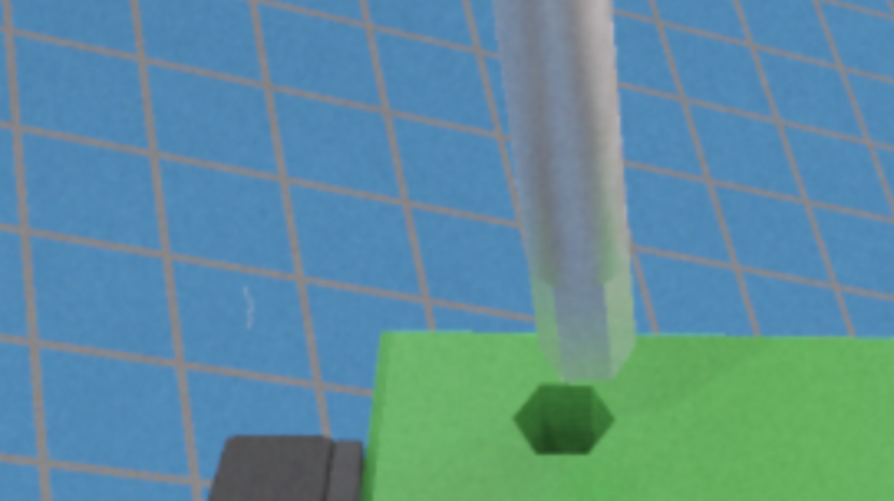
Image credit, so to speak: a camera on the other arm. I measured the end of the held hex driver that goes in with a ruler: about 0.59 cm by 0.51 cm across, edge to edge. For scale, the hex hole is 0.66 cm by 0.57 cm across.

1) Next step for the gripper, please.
Tilt the held hex driver's back end 2° to the right and 7° away from the viewer, pivoting on its tip. Turn it 3° clockwise, as seen from its back end. Move the held hex driver 2 mm to the left. Then slide it straight in.
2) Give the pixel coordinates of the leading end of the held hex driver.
[587, 349]
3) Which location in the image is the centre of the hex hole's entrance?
[563, 419]
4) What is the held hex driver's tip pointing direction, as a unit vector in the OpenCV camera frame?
[0.04, 0.53, 0.85]
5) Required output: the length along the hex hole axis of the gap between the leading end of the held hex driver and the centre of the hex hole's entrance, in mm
7
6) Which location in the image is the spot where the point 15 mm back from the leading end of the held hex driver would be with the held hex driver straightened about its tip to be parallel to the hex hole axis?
[582, 171]
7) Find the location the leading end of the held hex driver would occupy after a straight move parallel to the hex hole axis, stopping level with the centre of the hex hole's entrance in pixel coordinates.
[590, 419]
